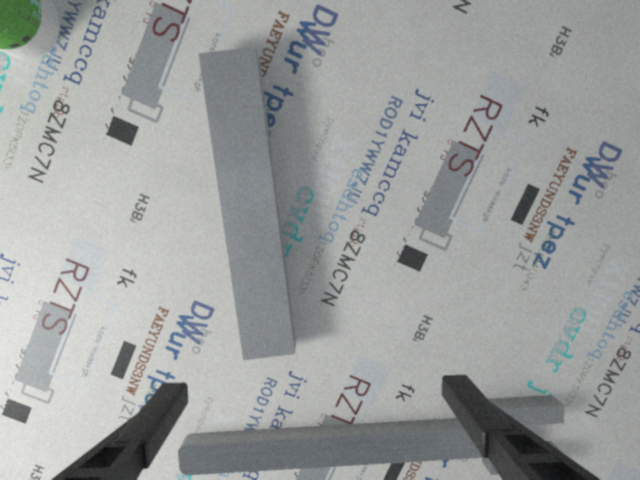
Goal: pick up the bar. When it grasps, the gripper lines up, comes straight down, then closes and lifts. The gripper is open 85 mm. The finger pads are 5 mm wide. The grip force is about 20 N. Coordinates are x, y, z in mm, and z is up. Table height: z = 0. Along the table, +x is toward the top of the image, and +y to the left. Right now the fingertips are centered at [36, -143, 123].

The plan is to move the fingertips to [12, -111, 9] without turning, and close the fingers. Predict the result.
It's held firmly, and lifts cleanly.

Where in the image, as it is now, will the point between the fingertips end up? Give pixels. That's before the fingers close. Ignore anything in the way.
[264, 335]

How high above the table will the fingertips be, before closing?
9 mm

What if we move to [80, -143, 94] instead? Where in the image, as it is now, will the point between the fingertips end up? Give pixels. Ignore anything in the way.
[314, 248]

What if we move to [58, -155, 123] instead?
[353, 325]

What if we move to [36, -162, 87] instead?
[357, 345]

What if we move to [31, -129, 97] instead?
[281, 368]

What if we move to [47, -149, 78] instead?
[327, 315]

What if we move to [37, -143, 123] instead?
[315, 387]

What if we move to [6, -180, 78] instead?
[393, 400]
